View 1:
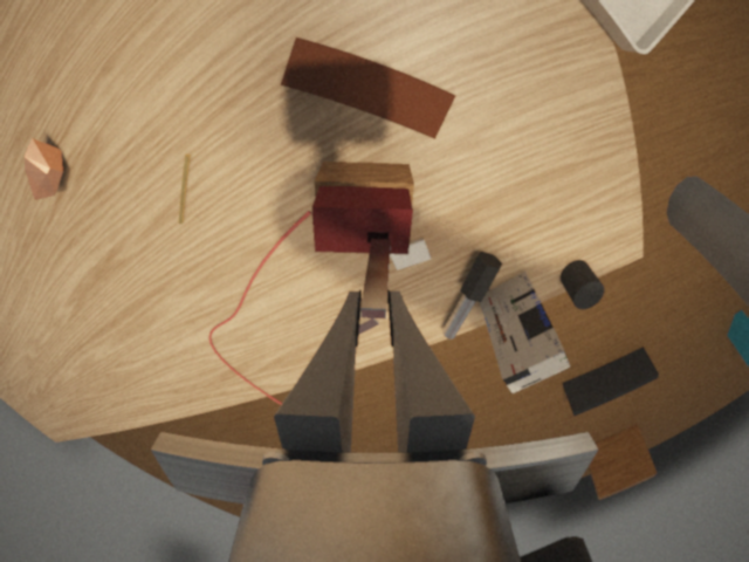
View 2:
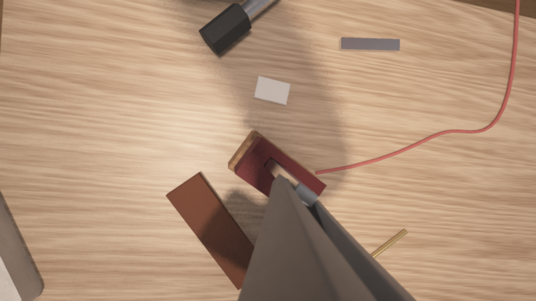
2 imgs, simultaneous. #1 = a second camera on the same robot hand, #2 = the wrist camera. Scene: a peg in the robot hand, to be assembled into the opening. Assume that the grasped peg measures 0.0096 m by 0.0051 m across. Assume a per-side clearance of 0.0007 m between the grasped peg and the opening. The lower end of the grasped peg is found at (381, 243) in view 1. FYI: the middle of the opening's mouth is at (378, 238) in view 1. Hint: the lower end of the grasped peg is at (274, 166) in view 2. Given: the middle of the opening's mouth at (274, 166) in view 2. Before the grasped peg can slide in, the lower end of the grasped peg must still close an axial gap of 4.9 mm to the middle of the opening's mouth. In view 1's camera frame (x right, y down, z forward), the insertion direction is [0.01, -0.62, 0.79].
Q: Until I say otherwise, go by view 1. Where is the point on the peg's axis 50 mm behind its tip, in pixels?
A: (373, 309)
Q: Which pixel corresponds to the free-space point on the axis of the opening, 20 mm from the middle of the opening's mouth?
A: (378, 260)
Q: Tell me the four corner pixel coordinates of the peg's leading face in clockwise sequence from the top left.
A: (372, 239), (390, 240), (389, 247), (372, 246)
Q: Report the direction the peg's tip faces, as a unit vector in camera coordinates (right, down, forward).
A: [0.07, -0.59, 0.81]
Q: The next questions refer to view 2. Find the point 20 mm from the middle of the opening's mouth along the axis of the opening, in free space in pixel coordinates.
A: (281, 172)
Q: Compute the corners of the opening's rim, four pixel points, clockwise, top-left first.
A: (270, 156), (285, 167), (278, 176), (263, 165)
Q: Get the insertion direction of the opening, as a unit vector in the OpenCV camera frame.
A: [-0.15, -0.06, 0.99]
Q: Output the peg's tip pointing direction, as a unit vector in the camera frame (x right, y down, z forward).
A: [-0.18, -0.13, 0.97]
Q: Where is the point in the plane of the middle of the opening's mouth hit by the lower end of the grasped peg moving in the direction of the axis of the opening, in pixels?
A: (272, 165)
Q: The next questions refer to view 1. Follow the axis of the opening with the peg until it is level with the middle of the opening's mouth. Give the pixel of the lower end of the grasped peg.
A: (381, 238)
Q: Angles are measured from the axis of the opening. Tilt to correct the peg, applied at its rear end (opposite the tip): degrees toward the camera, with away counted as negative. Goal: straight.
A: -2°
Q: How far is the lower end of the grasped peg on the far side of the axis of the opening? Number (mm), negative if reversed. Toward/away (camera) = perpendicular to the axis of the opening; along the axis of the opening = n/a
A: 0.1
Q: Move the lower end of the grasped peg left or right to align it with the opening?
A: Left
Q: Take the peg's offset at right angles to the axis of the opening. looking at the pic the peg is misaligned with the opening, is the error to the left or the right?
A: to the right
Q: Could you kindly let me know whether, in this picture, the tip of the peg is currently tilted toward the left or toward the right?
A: The tip is tilted toward the right.
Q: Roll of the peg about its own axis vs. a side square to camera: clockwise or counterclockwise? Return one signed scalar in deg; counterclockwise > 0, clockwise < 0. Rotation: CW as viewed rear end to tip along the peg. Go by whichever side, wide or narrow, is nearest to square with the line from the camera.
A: 5
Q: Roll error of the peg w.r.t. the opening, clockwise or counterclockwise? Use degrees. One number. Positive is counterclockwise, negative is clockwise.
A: 2
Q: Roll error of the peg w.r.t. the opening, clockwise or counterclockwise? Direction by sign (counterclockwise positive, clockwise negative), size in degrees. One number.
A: 2
